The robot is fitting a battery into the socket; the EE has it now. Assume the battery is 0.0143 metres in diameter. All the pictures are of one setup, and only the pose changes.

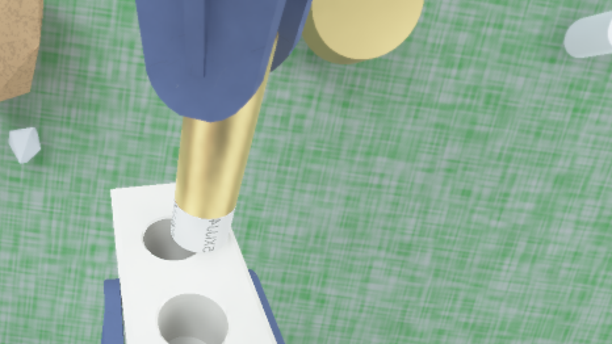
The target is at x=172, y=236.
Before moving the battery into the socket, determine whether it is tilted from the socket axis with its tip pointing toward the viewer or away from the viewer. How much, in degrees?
1° away
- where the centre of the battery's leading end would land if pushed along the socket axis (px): x=198, y=234

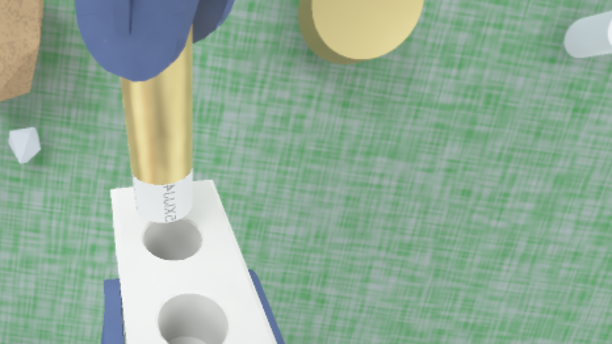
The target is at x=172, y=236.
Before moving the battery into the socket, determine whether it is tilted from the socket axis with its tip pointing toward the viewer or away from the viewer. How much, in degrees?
1° toward
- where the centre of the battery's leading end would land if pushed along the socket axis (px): x=163, y=222

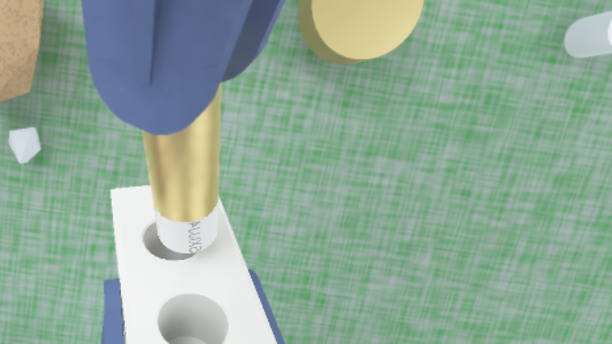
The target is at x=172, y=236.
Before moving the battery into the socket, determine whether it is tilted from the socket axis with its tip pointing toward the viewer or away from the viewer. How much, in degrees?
8° away
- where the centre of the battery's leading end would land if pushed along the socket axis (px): x=186, y=243

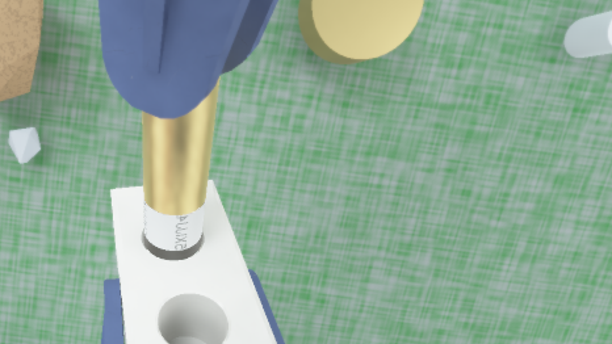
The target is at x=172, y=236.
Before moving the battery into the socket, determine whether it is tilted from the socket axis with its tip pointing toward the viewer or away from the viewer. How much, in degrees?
0°
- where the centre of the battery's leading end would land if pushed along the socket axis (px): x=172, y=236

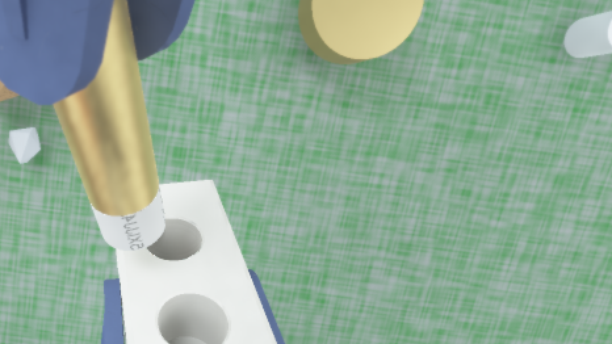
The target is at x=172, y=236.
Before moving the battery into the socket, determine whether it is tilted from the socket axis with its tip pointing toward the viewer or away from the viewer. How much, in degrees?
7° away
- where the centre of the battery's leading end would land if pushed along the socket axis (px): x=135, y=263

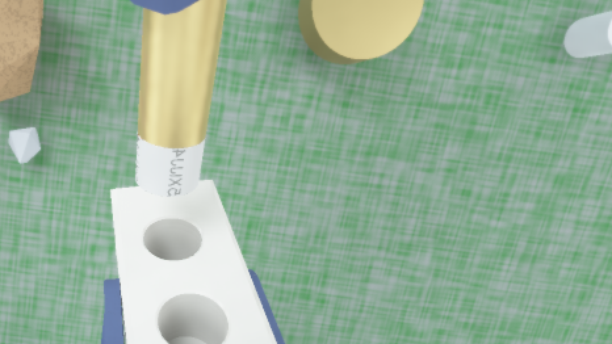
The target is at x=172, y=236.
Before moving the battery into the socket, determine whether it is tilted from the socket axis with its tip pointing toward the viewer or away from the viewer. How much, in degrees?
7° toward
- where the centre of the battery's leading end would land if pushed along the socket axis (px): x=165, y=233

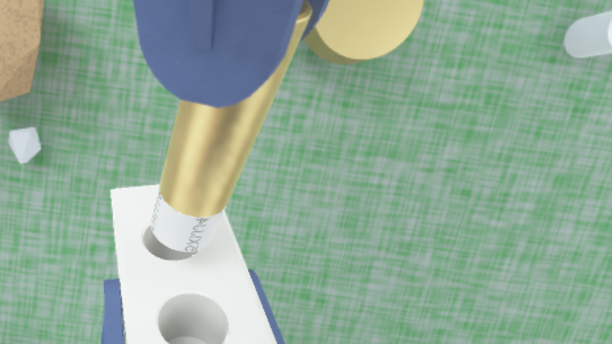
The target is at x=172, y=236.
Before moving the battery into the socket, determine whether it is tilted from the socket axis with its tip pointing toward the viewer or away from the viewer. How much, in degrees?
5° away
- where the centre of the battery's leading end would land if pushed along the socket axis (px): x=179, y=256

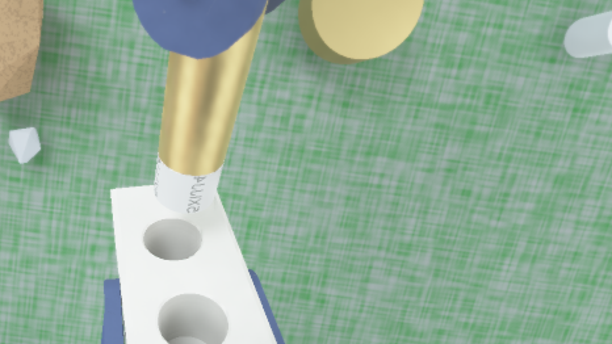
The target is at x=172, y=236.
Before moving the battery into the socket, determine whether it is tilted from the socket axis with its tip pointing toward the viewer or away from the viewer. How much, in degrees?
4° away
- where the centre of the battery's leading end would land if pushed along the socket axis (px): x=181, y=230
